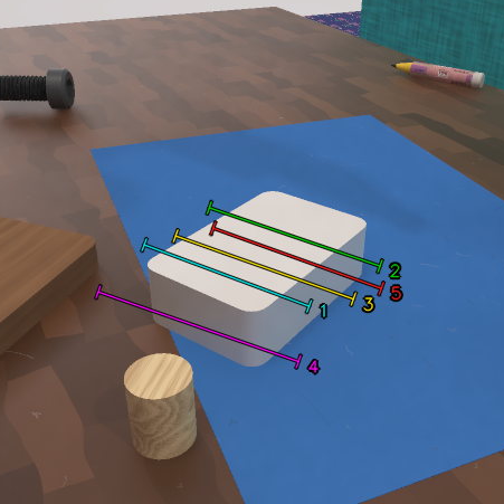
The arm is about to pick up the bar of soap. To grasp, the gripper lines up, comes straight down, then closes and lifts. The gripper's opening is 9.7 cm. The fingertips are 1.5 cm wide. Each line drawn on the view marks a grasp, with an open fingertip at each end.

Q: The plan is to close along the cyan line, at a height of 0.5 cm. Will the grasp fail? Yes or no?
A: Yes
